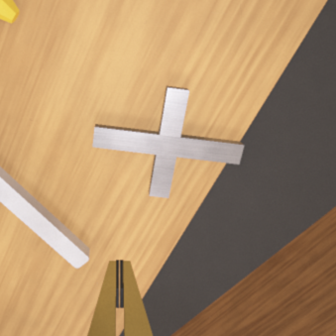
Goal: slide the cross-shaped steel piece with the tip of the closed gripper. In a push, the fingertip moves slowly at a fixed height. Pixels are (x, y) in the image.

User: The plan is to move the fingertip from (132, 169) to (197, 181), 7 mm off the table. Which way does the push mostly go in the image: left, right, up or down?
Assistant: right

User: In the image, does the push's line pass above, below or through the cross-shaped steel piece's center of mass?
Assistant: Below it

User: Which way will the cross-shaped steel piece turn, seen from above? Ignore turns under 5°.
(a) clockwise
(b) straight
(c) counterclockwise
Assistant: c
